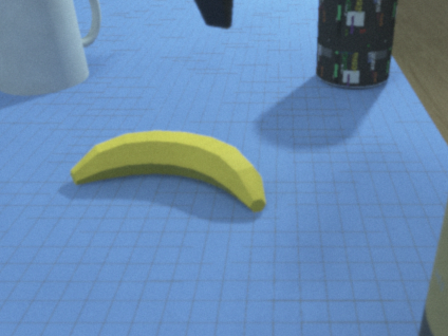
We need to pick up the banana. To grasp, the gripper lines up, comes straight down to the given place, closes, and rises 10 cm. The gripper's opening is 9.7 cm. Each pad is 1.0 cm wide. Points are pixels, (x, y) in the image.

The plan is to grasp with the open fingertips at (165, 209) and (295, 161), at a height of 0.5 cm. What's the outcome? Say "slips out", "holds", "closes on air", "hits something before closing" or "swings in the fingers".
holds
